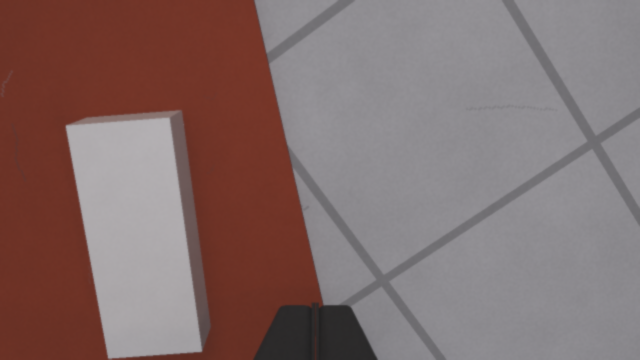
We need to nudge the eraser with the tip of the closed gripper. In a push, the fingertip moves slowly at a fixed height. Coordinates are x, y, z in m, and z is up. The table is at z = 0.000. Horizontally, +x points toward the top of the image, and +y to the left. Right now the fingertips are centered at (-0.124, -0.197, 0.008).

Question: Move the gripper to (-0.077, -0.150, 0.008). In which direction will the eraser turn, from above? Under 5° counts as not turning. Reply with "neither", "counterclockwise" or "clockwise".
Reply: counterclockwise

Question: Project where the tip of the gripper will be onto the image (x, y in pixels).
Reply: (96, 121)
